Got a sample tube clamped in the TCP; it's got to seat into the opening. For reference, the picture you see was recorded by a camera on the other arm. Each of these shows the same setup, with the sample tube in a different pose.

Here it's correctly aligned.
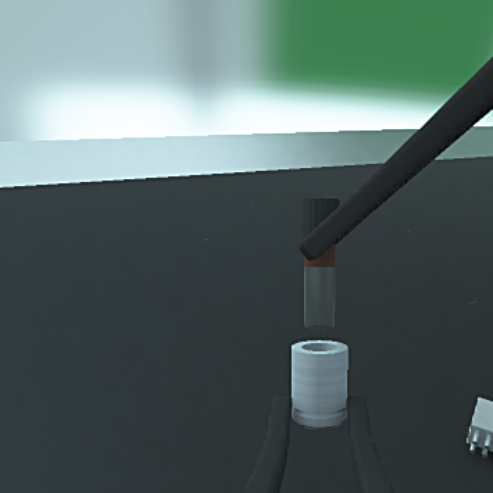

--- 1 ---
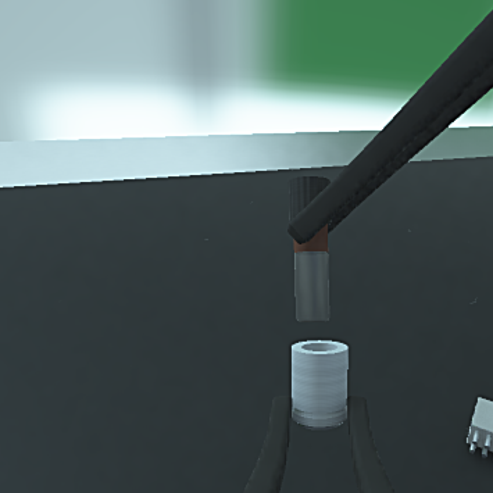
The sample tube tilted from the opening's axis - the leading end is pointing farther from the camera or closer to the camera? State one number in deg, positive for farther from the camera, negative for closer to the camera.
-9
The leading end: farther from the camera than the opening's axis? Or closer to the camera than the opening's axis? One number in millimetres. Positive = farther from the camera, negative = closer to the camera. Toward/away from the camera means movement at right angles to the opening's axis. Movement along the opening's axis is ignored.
-14.7
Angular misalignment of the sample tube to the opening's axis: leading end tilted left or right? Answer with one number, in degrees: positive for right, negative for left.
2

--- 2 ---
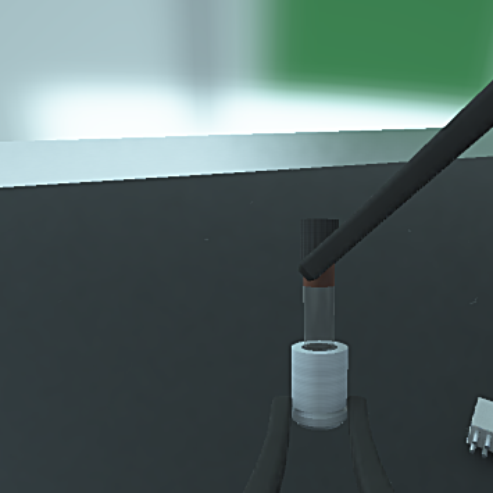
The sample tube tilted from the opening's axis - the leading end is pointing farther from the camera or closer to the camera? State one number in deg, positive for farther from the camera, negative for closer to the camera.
0
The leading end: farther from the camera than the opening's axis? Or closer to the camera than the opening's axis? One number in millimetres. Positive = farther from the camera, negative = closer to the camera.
0.0
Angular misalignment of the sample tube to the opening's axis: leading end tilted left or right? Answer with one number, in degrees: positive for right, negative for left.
0

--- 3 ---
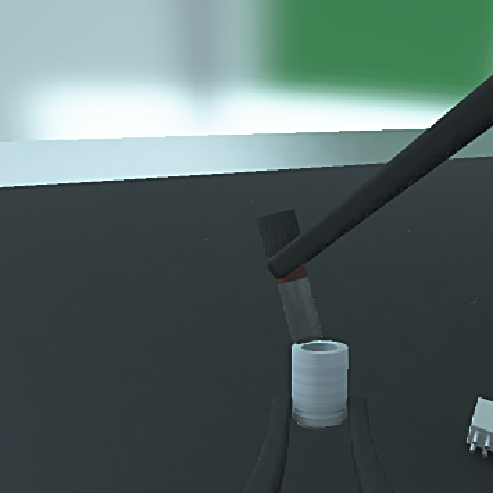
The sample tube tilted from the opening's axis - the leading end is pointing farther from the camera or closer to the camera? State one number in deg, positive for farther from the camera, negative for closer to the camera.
0
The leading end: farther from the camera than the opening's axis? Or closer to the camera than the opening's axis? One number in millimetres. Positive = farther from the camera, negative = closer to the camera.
-2.2
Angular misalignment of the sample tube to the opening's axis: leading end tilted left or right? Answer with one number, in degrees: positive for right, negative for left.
14

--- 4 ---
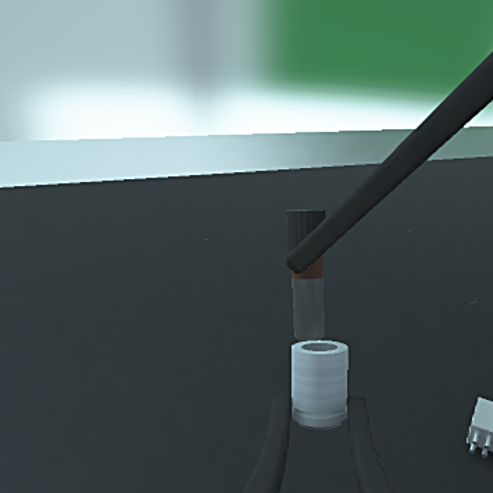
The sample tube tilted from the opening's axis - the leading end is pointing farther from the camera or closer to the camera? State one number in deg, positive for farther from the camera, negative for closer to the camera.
3
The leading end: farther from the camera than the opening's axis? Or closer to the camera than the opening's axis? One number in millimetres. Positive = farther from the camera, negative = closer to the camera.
1.1
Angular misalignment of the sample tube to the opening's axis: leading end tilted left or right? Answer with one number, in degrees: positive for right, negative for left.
1

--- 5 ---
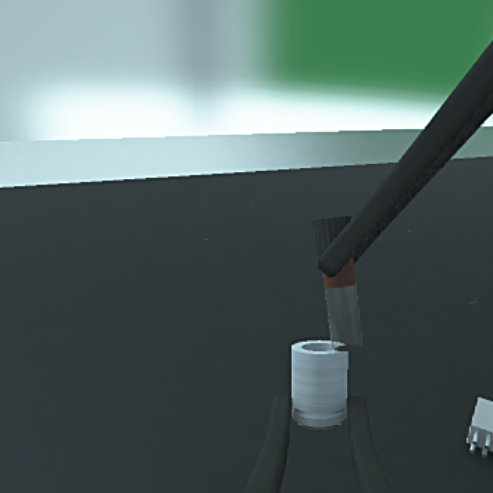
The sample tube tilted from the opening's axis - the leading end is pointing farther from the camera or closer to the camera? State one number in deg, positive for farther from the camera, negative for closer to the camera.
-1
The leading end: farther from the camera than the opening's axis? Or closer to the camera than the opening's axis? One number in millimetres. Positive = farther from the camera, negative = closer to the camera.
-3.6
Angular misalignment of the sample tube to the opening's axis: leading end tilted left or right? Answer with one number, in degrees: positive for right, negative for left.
7

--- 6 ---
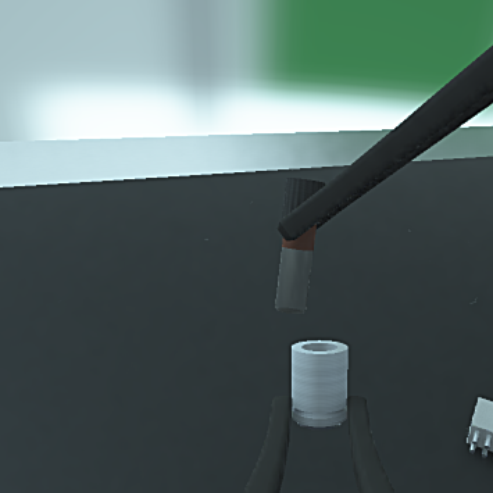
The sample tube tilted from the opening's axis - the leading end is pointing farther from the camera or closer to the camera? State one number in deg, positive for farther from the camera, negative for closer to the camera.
1
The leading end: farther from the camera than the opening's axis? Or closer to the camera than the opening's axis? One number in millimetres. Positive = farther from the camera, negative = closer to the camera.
-1.0
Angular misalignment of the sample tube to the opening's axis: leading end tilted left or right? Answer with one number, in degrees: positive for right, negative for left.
-7

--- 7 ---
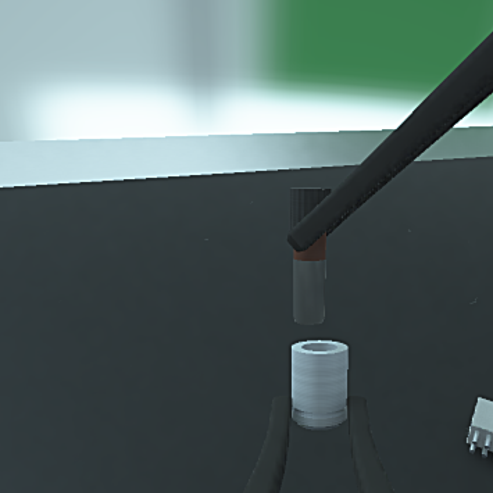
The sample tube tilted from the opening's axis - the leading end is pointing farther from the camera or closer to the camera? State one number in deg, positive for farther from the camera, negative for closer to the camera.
5
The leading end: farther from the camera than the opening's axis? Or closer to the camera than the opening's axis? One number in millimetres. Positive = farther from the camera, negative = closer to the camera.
-3.2
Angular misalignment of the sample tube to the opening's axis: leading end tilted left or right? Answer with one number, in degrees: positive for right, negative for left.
-1
